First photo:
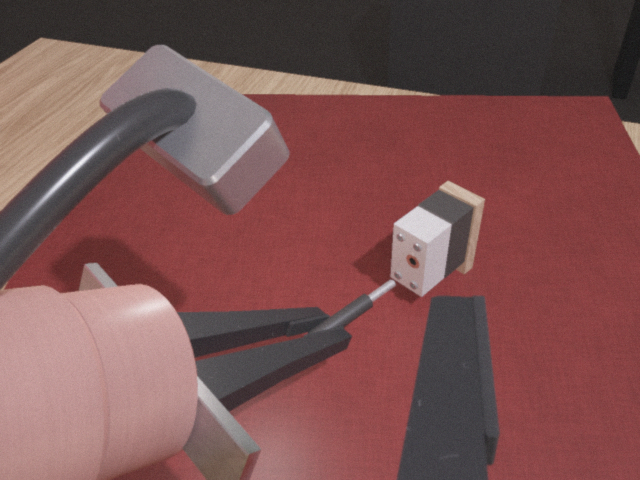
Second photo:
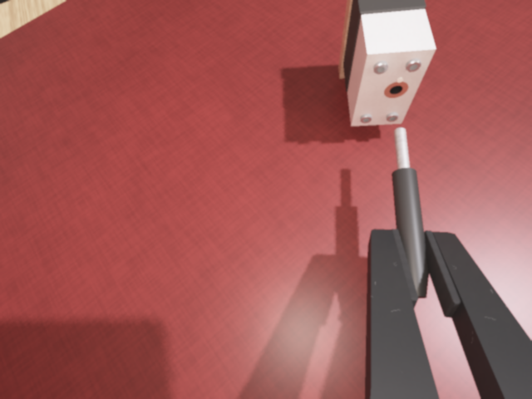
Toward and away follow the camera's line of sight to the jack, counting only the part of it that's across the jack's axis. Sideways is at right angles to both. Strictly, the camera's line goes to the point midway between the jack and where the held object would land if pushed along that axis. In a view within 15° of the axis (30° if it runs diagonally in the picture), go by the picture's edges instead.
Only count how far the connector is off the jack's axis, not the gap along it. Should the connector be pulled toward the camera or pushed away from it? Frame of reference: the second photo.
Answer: pulled
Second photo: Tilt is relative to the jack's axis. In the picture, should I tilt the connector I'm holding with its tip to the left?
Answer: Yes
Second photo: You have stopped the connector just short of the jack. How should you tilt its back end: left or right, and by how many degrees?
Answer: Right, 4°
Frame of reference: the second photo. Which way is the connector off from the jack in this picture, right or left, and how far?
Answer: Left, 1.3 mm
